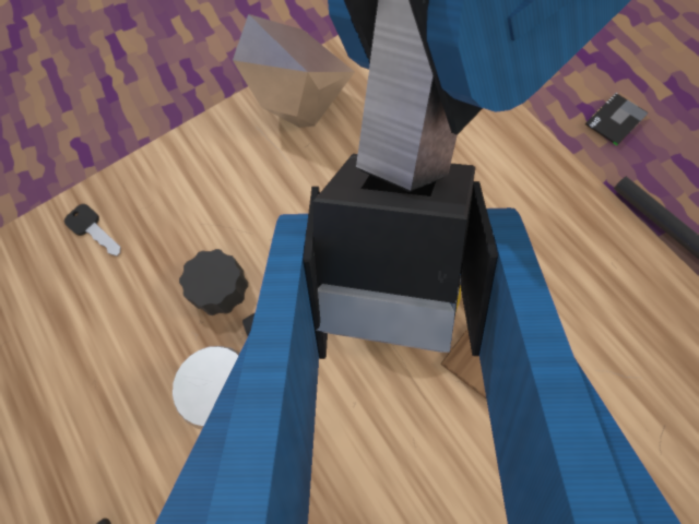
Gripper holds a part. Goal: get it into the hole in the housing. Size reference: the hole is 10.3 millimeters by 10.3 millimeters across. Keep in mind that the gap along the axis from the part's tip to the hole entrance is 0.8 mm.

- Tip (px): (401, 175)
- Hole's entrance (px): (401, 180)
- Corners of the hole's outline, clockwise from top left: (375, 165), (439, 172), (430, 196), (360, 188)
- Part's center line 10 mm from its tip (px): (414, 109)
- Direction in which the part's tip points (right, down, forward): [-0.13, 0.85, 0.51]
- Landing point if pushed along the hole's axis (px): (401, 180)
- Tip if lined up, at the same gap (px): (401, 175)
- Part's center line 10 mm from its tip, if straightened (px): (406, 108)

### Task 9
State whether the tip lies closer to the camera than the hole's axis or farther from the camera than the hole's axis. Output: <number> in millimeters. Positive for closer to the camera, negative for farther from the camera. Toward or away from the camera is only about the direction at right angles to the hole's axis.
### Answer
+0.1

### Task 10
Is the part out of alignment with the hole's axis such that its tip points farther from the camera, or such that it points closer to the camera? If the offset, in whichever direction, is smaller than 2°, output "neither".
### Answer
neither

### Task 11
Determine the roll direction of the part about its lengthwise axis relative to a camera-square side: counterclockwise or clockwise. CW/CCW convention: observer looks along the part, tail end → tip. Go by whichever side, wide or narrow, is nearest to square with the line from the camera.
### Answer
Clockwise

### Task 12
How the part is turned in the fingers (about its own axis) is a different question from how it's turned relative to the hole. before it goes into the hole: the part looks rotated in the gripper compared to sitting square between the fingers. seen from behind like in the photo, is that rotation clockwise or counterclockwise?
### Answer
counterclockwise

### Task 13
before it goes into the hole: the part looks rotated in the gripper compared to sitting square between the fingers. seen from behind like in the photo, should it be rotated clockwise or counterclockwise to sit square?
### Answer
clockwise

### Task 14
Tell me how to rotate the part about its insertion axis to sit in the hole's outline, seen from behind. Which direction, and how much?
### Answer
Counterclockwise, 26 degrees
